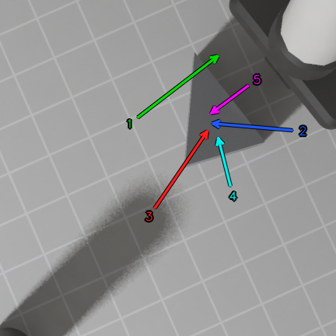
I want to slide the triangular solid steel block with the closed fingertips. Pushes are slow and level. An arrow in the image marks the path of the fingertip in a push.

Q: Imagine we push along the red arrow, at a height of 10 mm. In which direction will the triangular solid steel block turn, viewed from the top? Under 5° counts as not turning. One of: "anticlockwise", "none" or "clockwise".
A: none
